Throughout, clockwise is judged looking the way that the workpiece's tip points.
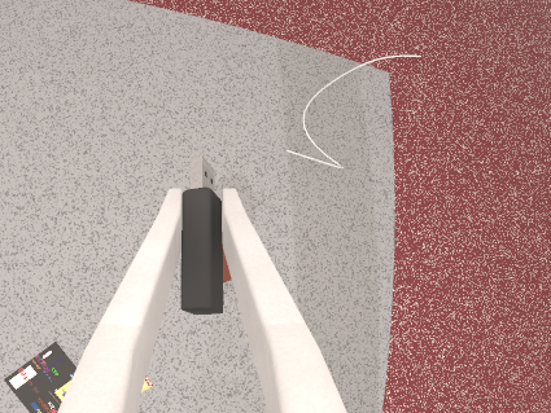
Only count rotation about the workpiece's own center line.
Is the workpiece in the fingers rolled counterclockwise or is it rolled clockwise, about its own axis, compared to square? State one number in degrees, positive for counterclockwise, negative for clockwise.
+20.6
